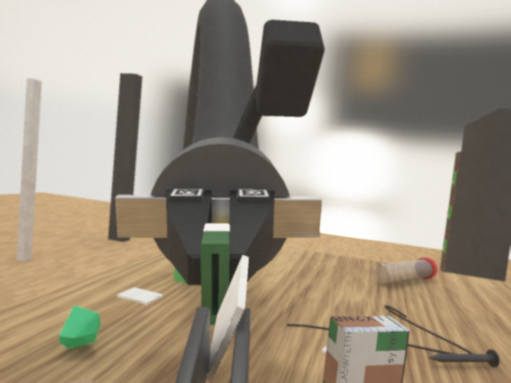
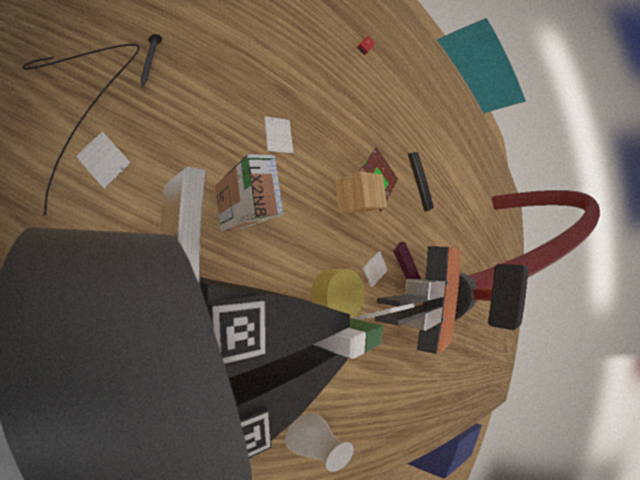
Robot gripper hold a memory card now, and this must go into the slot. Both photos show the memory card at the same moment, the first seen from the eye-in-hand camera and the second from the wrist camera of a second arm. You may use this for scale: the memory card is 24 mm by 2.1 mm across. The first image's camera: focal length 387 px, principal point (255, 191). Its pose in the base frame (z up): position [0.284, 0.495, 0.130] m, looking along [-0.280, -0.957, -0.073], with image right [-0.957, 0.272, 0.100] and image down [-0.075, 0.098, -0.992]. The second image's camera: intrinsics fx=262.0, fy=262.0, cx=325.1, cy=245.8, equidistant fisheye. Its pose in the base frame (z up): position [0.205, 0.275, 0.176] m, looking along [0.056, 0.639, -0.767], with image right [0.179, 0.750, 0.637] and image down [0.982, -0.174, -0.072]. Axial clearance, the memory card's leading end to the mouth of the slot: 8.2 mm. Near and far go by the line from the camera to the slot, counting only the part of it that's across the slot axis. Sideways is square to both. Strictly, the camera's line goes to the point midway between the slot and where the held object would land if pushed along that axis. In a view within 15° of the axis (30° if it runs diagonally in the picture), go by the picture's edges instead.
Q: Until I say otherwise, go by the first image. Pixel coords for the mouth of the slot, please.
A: (215, 285)
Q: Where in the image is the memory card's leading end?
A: (232, 286)
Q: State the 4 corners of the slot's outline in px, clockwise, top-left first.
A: (211, 253), (218, 253), (218, 315), (211, 315)
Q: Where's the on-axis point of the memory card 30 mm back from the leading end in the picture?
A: (224, 340)
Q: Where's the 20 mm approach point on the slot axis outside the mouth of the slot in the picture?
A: (212, 315)
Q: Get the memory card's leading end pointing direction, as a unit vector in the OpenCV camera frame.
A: [0.01, -0.25, 0.97]
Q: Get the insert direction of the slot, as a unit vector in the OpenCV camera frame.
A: [-0.06, -0.23, 0.97]
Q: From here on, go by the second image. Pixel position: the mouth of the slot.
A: (355, 328)
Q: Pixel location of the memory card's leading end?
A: (370, 315)
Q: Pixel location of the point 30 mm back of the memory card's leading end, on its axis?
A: (395, 309)
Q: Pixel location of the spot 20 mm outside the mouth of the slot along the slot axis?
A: (375, 321)
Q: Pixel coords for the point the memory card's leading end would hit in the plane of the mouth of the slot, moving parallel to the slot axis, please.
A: (362, 318)
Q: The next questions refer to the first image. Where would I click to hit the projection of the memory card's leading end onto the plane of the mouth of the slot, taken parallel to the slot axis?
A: (232, 275)
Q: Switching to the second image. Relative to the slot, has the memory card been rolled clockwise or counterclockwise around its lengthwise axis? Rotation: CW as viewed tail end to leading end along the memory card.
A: clockwise
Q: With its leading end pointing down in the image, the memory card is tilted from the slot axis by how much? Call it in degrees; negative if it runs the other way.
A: -3
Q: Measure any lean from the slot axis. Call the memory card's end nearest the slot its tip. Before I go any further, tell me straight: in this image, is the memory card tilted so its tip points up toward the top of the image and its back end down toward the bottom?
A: Yes
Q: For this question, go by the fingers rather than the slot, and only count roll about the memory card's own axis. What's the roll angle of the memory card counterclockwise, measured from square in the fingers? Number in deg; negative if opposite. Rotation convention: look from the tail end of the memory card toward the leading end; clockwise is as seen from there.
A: -21
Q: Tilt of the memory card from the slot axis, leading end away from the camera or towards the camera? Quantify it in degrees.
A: towards, 3°
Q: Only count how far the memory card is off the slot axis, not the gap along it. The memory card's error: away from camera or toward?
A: Toward the camera.
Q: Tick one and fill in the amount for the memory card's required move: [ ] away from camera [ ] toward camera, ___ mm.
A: Away from camera, 6 mm
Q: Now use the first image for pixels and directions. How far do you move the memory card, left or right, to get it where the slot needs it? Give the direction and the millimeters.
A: 6 mm left
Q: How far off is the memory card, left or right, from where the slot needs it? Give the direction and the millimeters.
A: 6 mm right
